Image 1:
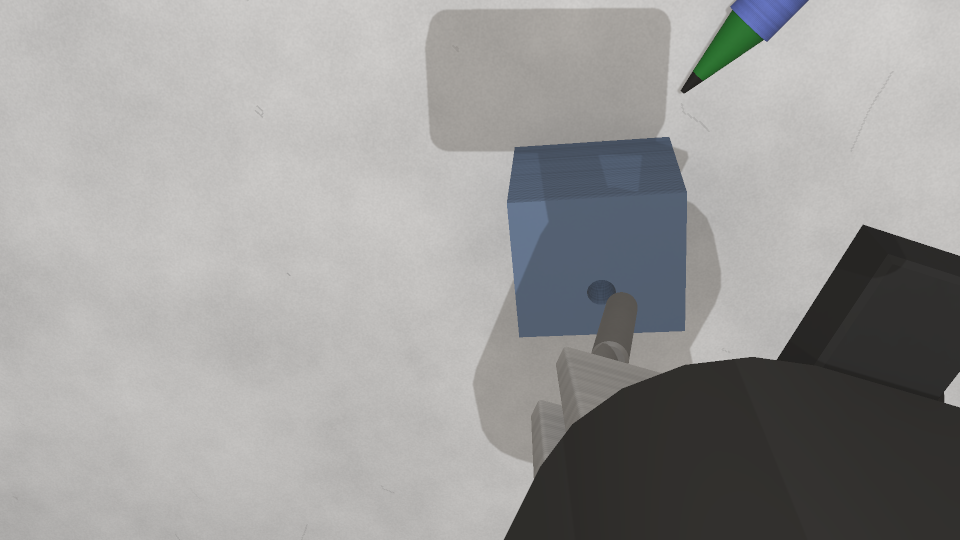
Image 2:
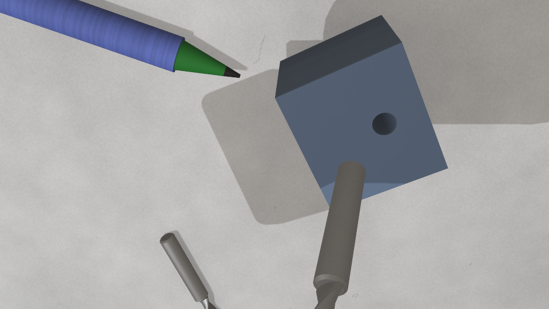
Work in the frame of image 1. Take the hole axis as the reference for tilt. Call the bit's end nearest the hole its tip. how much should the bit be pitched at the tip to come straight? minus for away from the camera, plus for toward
+16°
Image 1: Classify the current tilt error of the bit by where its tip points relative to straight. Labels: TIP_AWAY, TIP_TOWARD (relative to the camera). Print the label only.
TIP_AWAY
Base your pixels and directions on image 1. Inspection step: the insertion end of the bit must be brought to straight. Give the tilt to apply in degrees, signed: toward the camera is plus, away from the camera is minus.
16°
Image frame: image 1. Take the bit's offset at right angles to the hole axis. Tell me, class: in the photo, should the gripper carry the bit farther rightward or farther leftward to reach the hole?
It should carry it farther leftward.
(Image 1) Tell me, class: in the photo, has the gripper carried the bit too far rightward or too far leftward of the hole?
It has carried it too far rightward.
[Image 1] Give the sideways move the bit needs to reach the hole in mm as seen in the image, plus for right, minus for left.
-4.5 mm
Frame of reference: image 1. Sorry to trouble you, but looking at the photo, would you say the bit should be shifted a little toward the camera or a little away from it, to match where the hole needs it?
away
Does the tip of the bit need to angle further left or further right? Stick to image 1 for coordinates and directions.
Further left
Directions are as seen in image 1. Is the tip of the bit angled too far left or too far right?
Too far right
